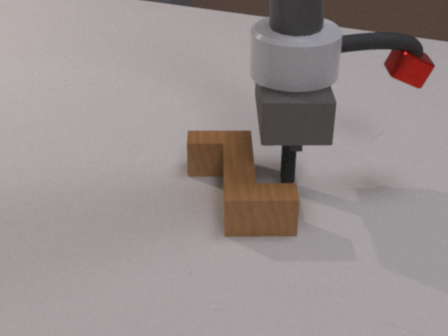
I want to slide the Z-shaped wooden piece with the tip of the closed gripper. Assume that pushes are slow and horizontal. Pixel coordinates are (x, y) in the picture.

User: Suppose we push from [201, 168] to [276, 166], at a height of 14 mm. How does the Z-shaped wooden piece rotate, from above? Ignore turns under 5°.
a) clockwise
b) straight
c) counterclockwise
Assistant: a
